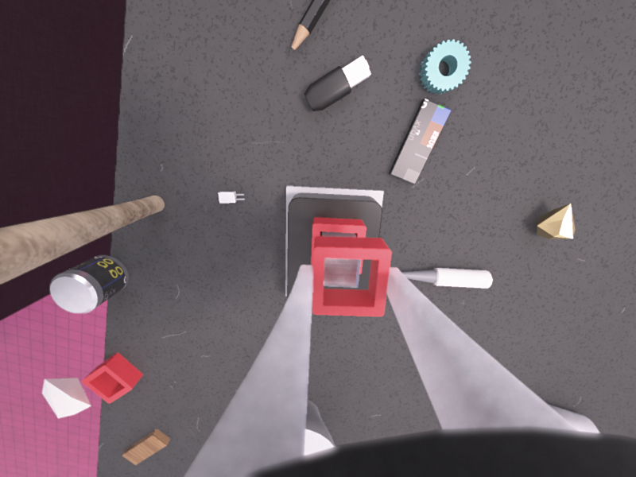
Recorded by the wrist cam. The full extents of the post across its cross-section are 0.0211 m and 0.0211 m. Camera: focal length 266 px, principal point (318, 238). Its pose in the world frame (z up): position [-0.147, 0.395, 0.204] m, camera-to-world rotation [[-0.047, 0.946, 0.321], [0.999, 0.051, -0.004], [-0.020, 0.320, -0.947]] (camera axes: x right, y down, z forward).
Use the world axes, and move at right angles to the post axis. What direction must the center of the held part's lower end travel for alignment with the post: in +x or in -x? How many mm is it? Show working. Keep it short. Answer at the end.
Move right ≈ -3.4 mm, along [-0.22, 0.97, 0.00]
Move away from the camera ≈ 3.9 mm, along [0.97, 0.22, 0.00]
x: -3.4 × -0.22 + 3.9 × 0.97 = 4.5 mm
Answer: +x, 4.5 mm

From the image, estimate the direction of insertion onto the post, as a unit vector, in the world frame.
[0.00, 0.00, -1.00]

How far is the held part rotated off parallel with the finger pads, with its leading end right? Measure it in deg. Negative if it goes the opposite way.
0

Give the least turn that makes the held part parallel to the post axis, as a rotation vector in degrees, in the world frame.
[1, 1, 0]

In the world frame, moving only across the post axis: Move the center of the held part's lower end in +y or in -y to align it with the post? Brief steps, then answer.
Move right ≈ -3.4 mm, along [-0.22, 0.97, 0.00]
Move away from the camera ≈ 3.9 mm, along [0.97, 0.22, 0.00]
y: -3.4 × 0.97 + 3.9 × 0.22 = -2.4 mm
Answer: -y

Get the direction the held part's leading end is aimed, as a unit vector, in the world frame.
[0.01, -0.01, -1.00]

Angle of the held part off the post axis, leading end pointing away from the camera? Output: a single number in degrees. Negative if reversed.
+1

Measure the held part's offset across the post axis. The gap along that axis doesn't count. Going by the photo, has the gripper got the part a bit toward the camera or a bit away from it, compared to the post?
A bit toward the camera, 3.9 mm.

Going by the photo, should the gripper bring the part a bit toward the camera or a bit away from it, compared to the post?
A bit away from the camera, 3.9 mm.
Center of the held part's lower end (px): (346, 268)
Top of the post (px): (340, 271)
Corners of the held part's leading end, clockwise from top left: (314, 235), (383, 237), (376, 298), (313, 296)
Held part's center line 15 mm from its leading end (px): (349, 282)
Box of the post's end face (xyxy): [323, 255, 358, 286]
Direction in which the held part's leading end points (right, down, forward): [0.01, -0.31, 0.95]
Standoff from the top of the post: 5.7 mm
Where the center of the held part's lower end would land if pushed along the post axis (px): (345, 263)
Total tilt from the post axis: 1°
